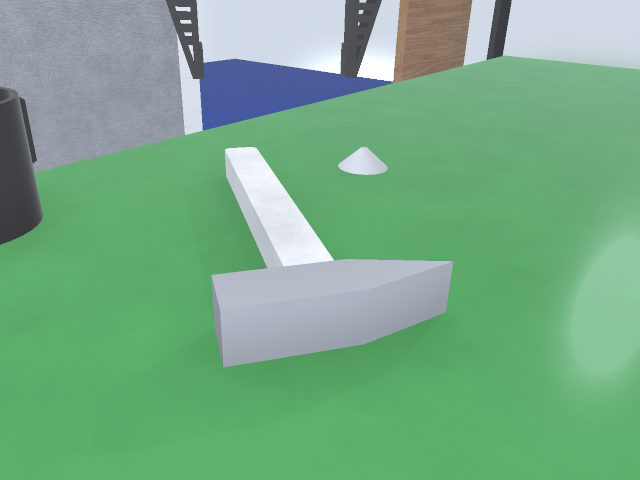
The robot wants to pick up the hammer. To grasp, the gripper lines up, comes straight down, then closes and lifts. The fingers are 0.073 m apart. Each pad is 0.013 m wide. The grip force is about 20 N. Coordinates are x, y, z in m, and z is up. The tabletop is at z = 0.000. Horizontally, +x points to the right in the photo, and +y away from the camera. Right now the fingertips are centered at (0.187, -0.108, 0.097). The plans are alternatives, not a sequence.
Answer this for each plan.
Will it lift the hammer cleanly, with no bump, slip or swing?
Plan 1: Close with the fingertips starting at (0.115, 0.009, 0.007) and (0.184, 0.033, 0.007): No
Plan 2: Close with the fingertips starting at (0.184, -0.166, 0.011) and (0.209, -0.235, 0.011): Yes
